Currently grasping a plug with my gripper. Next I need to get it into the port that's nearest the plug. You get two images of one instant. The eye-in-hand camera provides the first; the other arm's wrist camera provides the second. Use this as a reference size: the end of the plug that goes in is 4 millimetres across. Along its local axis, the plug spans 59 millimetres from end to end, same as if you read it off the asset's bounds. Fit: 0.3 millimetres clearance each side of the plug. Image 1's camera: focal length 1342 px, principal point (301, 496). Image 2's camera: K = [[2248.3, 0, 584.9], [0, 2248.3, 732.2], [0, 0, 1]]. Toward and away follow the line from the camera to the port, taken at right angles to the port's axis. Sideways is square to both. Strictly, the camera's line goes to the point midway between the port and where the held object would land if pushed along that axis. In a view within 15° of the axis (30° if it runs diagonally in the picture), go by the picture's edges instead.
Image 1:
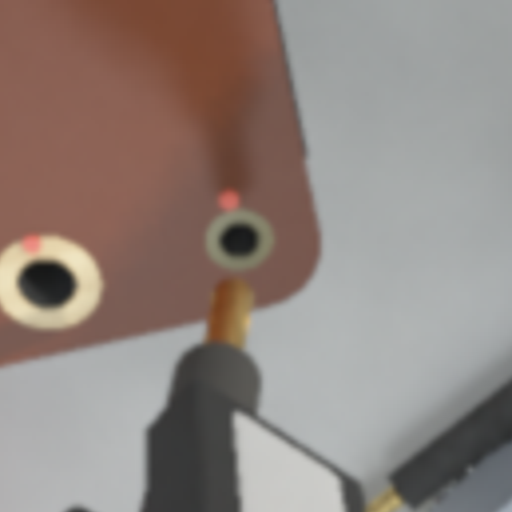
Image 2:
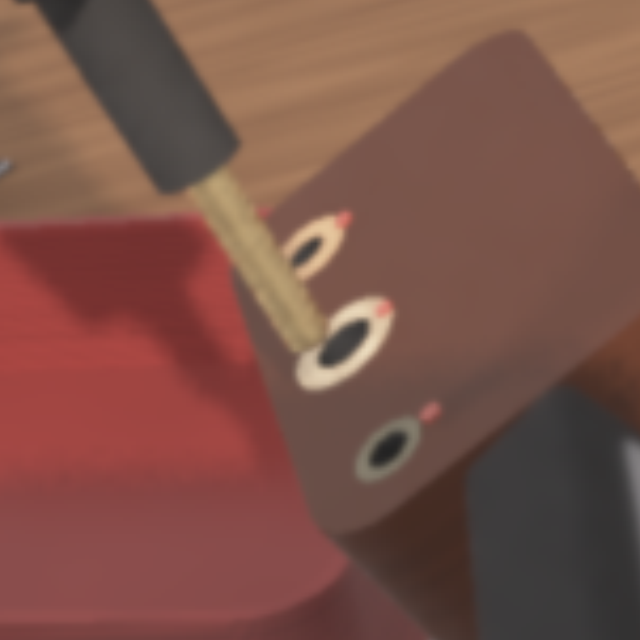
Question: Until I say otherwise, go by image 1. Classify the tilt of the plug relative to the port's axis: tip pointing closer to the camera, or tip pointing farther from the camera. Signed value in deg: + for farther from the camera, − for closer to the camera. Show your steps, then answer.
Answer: Tip at (233, 292)
10 mm back along its center line: (225, 339)
If it were straight, that would be at (240, 351)
The difference has a component of 12.2 px closer to the camera
At about 8.78 px/mm, that's 12.2 / 8.78 = 1.4 mm
Its rear end leans asin(1.4 / 10) = 8° that way, so its tip points farther from the camera
Answer: +8
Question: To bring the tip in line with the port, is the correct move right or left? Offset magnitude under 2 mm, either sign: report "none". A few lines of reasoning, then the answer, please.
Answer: Tip at (233, 292), port at (239, 240)
Gap along the axis ≈ 12.2 mm
Pushed straight in, it lands at (226, 230)
Its miss has a component of 11.6 px left
Scale that way ≈ 9.31 px/mm
Offset = 11.6 / 9.31 = 1.2 mm
Answer: none
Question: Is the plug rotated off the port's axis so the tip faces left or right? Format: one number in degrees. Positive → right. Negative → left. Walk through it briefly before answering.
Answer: Tip at (233, 292)
10 mm back along its center line: (225, 339)
If it were straight, that would be at (240, 351)
The difference has a component of 13.6 px left
At about 10.59 px/mm, that's 13.6 / 10.59 = 1.3 mm
Its rear end leans asin(1.3 / 10) = 7° that way, so its tip points right
Answer: +7
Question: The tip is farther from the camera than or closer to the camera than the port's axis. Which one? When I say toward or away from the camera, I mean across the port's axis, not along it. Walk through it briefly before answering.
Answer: Image 1: tip at (233, 292), port at (239, 240)
Image 2: tip at (313, 342), port at (388, 449)
Let g be the gap along the axis, d the offset away from image 1's camera, and s the offset to the right in image 1
s ≈ -1.2 mm
In image 1 it looks 5.0 mm out along the axis: 0.51 g + 0.86 d + 0.01 s = 5.0
In image 2 it looks 11.0 mm out along the axis: 0.87 g + 0.15 d - 0.46 s = 11.0
Solving: g = 12.3 mm, d = -1.4 mm
Answer: Closer
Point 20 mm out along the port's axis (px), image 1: (252, 348)
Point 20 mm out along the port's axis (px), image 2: (243, 296)
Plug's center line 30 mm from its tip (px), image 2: (116, 38)
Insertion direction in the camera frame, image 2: [0.56, 0.56, 0.61]
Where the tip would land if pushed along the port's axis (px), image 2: (398, 433)
